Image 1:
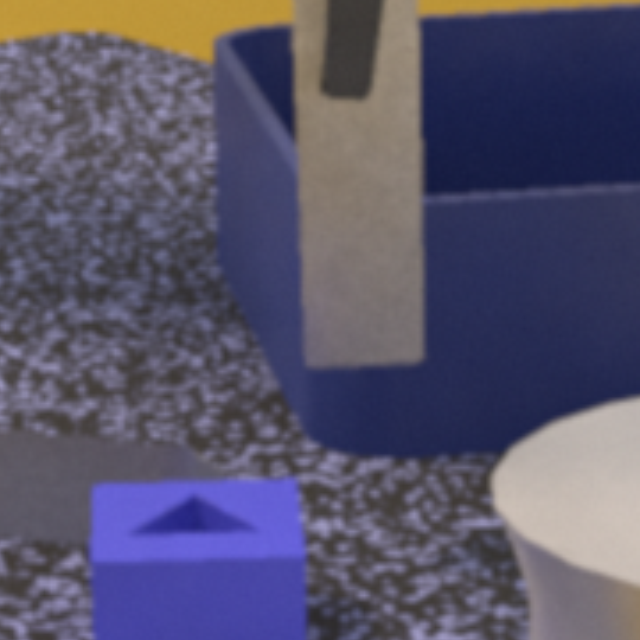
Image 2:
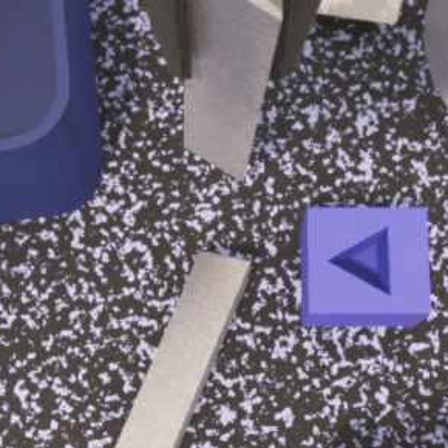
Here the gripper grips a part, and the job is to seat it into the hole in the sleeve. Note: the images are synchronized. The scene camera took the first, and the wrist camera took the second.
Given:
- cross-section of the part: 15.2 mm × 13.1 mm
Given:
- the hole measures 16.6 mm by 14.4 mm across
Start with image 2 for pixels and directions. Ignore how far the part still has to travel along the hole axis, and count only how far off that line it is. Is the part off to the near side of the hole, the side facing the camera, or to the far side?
far
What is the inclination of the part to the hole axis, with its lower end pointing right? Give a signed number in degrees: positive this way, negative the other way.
-5
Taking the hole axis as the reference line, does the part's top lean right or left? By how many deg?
right, 5°
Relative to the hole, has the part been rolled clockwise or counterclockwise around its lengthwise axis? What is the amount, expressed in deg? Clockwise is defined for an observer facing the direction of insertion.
0°
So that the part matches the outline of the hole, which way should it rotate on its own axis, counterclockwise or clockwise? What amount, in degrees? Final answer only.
0°
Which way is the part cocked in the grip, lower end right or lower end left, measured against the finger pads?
left
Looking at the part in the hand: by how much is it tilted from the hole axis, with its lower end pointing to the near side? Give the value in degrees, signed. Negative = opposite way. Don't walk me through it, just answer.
-1
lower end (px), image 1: (362, 356)
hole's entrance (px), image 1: (196, 519)
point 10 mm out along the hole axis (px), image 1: (194, 440)
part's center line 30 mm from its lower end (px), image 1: (356, 129)
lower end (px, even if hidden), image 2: (223, 150)
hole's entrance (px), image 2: (368, 260)
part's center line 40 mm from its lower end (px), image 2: (239, 39)
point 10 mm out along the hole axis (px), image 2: (378, 246)
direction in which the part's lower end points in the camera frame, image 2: [-0.08, 0.11, 0.99]
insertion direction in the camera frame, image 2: [0.00, 0.14, 0.99]
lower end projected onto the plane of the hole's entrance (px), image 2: (223, 169)
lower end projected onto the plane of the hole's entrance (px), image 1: (362, 427)
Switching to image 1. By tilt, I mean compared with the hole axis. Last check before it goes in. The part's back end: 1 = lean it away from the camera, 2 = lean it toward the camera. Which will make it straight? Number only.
1
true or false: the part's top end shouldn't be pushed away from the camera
false
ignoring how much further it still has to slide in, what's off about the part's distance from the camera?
it's too far
